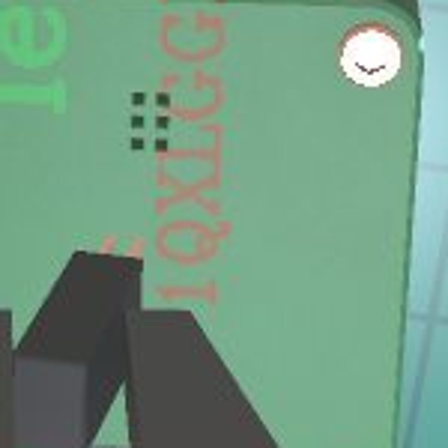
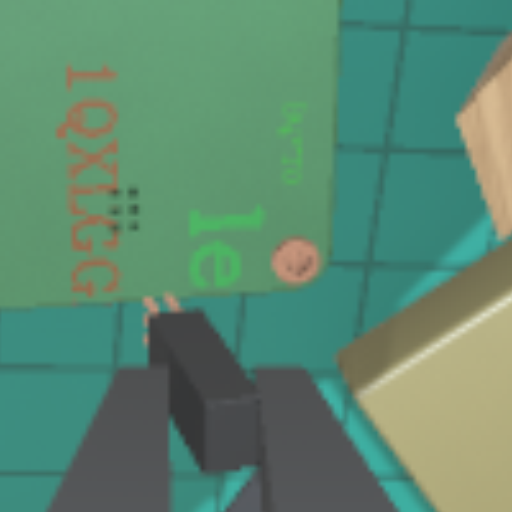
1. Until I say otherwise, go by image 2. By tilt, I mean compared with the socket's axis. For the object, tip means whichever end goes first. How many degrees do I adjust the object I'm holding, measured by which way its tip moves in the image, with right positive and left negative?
8°
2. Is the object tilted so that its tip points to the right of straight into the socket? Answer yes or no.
no
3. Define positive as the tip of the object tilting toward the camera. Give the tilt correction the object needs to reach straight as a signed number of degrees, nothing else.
-3
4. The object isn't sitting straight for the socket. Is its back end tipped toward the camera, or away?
Away
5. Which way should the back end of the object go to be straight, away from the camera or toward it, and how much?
Toward the camera, 3 degrees.
